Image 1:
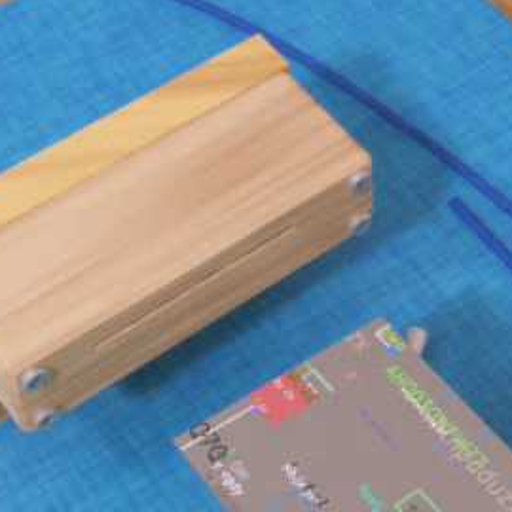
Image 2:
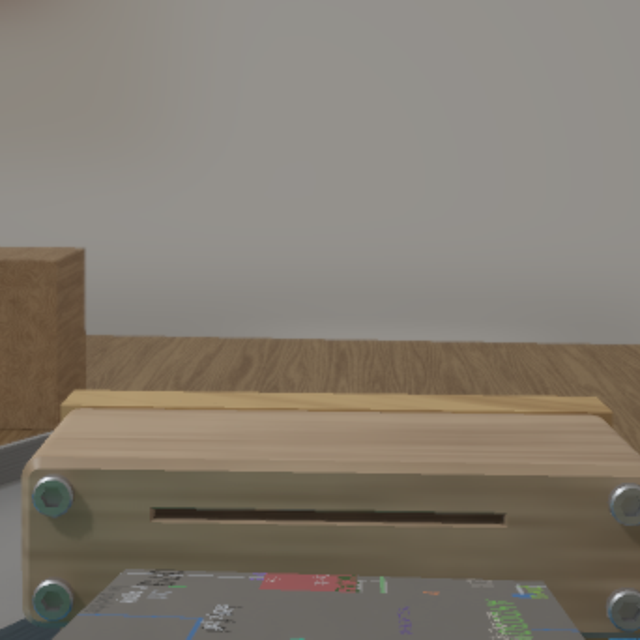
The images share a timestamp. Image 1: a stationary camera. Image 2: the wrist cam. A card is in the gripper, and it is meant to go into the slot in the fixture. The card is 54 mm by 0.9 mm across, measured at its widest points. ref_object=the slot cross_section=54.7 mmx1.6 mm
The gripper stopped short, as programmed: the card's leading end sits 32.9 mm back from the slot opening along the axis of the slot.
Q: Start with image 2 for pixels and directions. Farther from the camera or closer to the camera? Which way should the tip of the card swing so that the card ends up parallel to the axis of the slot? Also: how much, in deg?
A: Closer, 9.6°
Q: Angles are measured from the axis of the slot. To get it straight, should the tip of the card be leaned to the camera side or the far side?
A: Lean it 9.6° to the camera side.
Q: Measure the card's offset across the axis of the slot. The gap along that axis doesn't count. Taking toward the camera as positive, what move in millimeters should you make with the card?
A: -2.2 mm
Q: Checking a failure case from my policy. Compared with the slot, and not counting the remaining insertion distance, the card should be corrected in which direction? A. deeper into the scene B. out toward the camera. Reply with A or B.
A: A
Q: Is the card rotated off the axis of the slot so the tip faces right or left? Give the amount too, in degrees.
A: Right, 2.2°
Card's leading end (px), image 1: (280, 376)
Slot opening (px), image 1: (197, 284)
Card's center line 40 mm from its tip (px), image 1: (383, 496)
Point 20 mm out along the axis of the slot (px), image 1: (247, 343)
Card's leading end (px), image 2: (331, 578)
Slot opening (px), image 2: (328, 517)
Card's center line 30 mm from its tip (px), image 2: (323, 631)
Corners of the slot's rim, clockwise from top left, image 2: (157, 509), (500, 515), (500, 525), (157, 519)
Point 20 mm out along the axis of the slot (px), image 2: (330, 561)
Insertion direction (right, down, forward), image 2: [0.03, -0.05, 1.00]
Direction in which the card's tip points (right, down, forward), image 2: [0.08, 0.11, 0.99]
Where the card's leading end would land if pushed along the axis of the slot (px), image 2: (327, 503)
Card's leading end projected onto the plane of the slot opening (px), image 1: (196, 279)
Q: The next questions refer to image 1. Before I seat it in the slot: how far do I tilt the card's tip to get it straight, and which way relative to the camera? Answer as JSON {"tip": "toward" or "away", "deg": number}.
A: {"tip": "toward", "deg": 9.9}
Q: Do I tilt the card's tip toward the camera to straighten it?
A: Yes.
